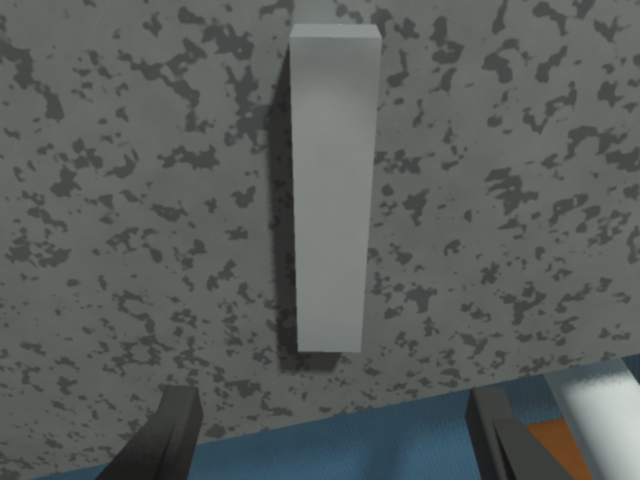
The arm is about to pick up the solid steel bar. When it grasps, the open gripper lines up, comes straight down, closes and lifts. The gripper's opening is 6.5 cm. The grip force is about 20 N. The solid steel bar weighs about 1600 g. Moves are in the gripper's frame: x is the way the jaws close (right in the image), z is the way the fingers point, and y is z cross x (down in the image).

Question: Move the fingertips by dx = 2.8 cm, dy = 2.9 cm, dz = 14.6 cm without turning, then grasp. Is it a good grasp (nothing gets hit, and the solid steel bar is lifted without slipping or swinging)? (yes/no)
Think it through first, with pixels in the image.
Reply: Open fingertips: (323, 212) and (447, 211)
Their height above the table: 1.7 cm
Way in: a finger hits the solid steel bar at (308, 234).
Answer: no

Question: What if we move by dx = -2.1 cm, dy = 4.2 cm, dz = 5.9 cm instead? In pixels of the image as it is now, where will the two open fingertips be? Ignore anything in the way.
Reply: (197, 349) and (362, 349)

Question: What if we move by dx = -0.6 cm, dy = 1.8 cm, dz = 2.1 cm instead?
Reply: (206, 385) and (422, 386)

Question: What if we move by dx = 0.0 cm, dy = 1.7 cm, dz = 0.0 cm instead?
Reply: (211, 444) and (457, 446)

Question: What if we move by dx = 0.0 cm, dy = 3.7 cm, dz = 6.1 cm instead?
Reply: (249, 336) and (416, 336)
